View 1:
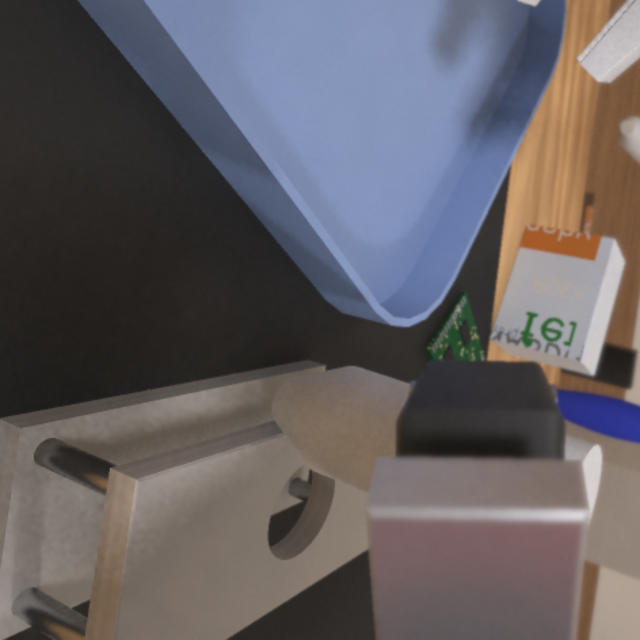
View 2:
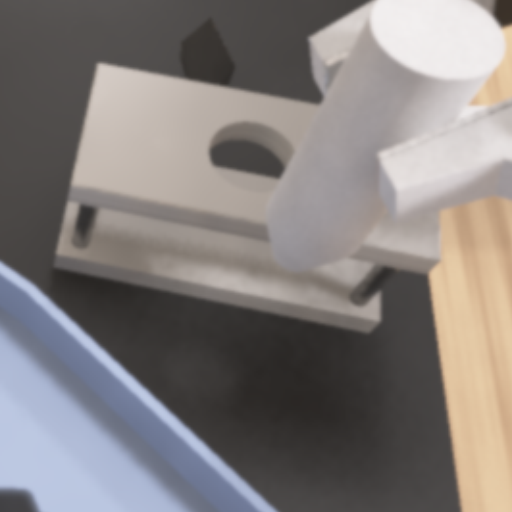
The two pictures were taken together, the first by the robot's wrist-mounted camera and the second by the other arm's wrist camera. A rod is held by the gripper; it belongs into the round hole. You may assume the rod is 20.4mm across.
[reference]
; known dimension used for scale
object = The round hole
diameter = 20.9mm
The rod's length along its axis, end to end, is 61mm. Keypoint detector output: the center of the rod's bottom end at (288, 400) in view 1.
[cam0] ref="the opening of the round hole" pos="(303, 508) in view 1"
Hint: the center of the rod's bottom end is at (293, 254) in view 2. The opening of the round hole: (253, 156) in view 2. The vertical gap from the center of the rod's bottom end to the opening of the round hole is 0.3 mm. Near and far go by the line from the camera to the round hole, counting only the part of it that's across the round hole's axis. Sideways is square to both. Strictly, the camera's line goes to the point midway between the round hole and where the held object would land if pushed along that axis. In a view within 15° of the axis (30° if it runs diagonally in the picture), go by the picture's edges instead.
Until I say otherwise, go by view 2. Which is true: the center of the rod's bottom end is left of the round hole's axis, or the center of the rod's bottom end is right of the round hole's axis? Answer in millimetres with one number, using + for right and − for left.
18.9
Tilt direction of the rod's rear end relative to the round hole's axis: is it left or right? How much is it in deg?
Left, 1°
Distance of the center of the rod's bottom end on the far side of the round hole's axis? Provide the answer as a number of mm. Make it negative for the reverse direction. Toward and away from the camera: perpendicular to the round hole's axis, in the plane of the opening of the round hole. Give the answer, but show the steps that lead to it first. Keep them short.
View 2: leading end at (293, 254), round hole at (253, 156)
View 1: leading end at (288, 400), round hole at (303, 508)
Let g be the gap along the axis, d the offset away from view 2's camera, and s the offset to the right in view 2
s ≈ 18.9 mm
In view 2 it looks -15.6 mm out along the axis: 0.68 g + 0.73 d - 0.05 s = -15.6
In view 1 it looks -17.0 mm across the axis (down is positive): 0.99 d + 0.17 s = -17.0
Solving: g = 0.4 mm, d = -20.4 mm
Answer: -20.4
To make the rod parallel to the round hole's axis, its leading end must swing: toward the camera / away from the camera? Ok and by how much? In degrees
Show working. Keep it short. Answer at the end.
If it were straight, the rod would be seen about 39° from end-on
It's seen about 40° from end-on
Its rear end leans 40 - 39 = 1° away from the camera, so its leading end points toward the camera
Answer: Away, 1°
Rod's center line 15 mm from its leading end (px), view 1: (349, 422)
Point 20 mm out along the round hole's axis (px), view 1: (381, 540)
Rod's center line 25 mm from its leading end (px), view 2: (340, 181)
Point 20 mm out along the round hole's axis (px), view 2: (283, 95)
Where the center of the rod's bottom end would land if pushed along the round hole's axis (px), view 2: (293, 255)
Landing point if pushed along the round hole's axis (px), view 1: (287, 399)
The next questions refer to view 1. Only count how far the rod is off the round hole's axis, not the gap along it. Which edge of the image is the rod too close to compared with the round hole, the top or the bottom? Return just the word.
top
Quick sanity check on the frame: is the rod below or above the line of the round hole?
Above
